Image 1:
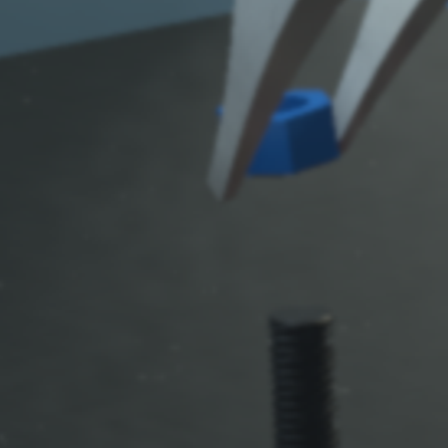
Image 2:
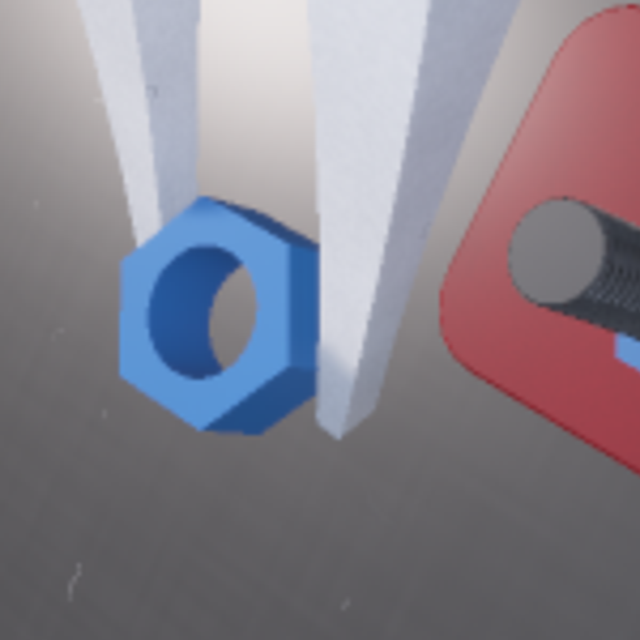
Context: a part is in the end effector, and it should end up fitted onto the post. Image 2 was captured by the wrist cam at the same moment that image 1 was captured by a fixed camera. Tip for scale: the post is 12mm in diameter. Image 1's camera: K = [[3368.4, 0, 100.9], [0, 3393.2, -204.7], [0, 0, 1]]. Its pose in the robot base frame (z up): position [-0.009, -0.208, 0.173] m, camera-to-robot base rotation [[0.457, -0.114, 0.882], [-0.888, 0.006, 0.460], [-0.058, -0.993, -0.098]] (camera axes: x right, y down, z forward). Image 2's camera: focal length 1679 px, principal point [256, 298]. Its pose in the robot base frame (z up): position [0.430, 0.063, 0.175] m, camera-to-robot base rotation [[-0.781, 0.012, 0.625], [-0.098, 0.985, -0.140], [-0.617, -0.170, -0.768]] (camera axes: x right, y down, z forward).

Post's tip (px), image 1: [300, 313]
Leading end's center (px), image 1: [282, 161]
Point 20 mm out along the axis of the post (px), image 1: [294, 200]
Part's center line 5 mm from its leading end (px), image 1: [278, 134]
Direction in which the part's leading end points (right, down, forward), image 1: [0.15, 0.98, 0.14]
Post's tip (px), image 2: [555, 251]
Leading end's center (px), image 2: [261, 322]
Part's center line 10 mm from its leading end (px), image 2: [202, 311]
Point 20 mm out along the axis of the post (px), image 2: [451, 210]
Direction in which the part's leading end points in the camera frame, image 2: [0.56, 0.11, 0.82]
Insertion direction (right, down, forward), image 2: [0.62, 0.17, 0.77]
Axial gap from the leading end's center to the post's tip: 0.022 m
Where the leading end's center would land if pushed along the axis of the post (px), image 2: [387, 355]
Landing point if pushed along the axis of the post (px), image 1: [289, 282]
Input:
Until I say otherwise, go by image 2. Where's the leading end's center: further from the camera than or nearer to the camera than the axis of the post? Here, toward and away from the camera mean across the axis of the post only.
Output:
Further
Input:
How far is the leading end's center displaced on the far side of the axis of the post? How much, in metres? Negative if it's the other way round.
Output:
0.016
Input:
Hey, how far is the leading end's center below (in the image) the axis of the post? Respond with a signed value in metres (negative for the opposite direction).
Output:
0.016
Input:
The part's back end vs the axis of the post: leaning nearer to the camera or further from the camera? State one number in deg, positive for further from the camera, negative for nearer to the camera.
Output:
-5.3
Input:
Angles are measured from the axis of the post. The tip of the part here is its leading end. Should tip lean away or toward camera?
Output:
toward
